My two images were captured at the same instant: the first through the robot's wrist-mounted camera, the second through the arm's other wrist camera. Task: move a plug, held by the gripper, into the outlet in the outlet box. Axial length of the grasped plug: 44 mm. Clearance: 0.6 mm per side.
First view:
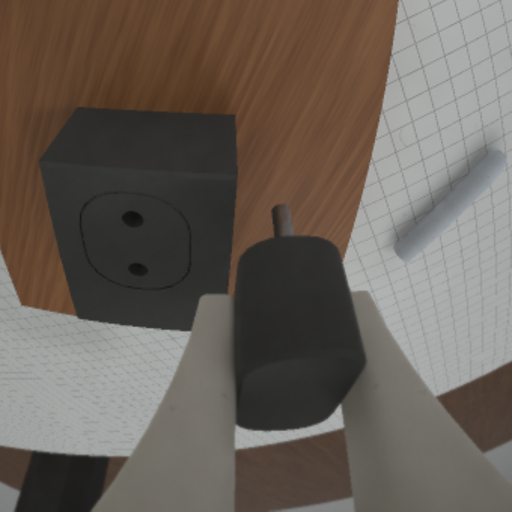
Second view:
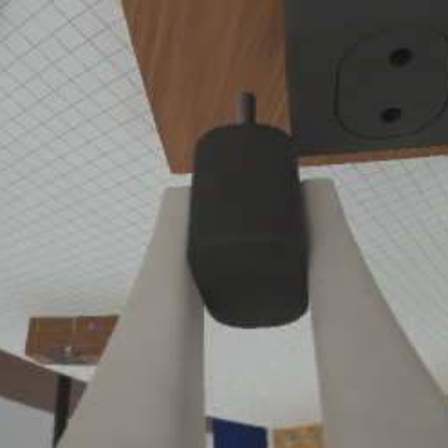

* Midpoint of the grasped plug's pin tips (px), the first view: (275, 237)
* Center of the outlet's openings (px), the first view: (135, 246)
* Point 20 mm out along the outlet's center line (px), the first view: (120, 303)
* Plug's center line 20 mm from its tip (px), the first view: (283, 302)
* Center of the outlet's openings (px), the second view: (396, 88)
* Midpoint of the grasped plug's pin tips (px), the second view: (249, 127)
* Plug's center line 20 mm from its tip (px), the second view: (250, 192)
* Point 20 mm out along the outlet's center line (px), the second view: (415, 152)
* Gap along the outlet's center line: 2.3 mm
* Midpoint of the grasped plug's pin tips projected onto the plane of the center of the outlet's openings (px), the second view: (249, 120)
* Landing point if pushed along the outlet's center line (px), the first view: (275, 231)
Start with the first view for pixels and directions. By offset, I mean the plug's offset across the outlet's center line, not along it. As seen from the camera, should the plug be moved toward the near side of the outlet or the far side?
far
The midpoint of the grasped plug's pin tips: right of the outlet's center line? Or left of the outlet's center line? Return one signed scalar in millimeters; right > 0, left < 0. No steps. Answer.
+35.2
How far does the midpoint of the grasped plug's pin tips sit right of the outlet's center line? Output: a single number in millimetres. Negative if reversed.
+35.2
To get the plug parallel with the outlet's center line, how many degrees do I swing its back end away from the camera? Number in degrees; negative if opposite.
-3
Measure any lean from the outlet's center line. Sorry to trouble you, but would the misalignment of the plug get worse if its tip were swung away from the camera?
No
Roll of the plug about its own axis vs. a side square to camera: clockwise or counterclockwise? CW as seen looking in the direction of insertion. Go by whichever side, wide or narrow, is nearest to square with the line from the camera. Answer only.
Clockwise
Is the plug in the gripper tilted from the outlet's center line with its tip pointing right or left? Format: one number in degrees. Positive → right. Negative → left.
0
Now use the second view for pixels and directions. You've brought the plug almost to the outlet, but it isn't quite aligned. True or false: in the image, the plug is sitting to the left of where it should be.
True
